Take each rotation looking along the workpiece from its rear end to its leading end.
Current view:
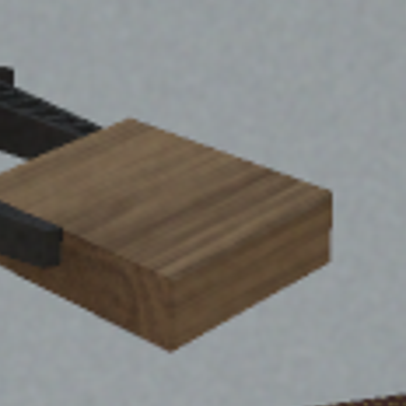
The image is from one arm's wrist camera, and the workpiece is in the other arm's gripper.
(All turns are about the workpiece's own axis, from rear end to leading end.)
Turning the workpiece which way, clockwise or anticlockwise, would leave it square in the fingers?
Anticlockwise
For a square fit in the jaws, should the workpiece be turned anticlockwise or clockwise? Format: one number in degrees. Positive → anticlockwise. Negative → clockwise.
12.5
